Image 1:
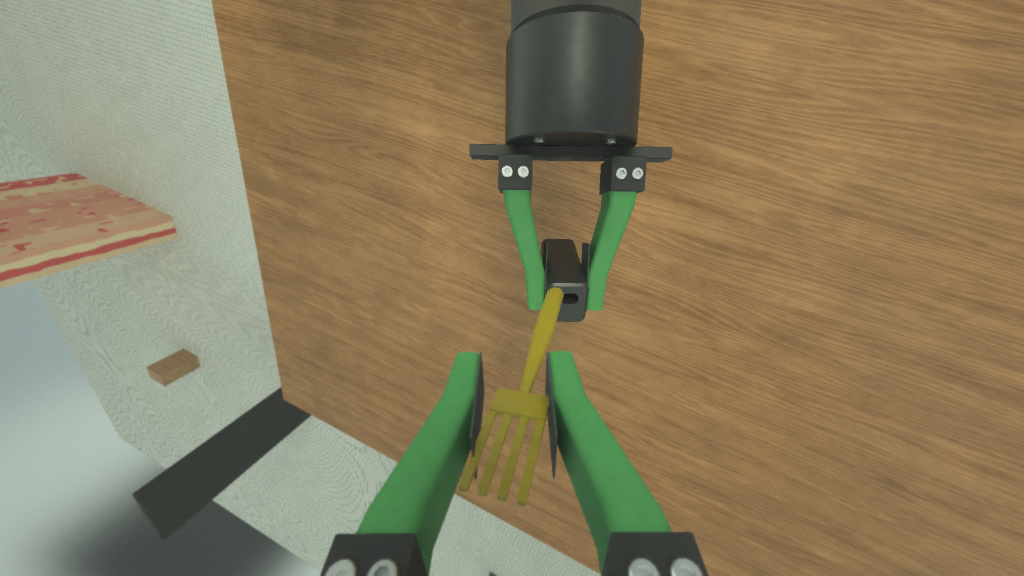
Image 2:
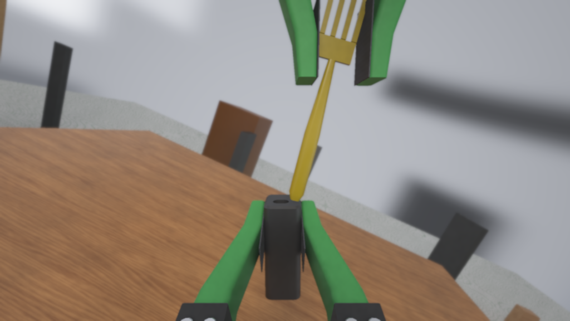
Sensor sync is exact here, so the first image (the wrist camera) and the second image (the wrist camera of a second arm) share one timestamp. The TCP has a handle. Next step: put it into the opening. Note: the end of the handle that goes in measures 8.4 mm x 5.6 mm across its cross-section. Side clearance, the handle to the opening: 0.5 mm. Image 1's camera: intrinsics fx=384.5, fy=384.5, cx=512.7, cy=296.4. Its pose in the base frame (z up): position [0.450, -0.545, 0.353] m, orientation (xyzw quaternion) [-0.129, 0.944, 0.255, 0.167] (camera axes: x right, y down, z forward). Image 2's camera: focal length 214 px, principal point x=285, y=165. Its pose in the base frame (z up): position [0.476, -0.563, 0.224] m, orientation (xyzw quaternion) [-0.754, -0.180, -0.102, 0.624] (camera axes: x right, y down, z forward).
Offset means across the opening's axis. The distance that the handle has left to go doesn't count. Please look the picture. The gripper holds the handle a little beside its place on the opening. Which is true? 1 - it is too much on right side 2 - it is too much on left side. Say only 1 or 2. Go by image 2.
1
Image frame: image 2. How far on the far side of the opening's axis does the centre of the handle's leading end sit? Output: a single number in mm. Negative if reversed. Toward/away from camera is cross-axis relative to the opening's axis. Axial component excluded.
-7.1
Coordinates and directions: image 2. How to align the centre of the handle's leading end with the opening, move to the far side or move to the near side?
Far side
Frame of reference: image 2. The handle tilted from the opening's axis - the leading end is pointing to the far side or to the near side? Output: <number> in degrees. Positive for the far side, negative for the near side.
+1
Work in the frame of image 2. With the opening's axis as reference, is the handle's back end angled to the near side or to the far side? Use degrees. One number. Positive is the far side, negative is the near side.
-1
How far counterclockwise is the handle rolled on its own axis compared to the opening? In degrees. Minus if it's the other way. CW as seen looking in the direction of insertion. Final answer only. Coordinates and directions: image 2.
+2
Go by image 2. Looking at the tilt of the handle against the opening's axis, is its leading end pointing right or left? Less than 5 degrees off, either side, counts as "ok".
Left
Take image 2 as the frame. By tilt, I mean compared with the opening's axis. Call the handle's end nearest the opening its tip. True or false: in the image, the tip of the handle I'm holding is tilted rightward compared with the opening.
False
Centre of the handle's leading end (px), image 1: x=556, y=290
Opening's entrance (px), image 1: x=569, y=298
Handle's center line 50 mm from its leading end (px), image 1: x=537, y=351
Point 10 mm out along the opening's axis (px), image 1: x=571, y=309
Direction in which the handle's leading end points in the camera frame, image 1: [0.25, -0.50, 0.83]
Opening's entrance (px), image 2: x=280, y=201
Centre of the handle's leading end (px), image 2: x=294, y=199
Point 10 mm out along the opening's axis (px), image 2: x=280, y=185
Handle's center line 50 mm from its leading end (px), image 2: x=318, y=109
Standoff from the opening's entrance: 3.4 mm
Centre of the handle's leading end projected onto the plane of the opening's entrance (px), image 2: x=294, y=205
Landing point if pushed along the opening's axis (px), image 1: x=555, y=286
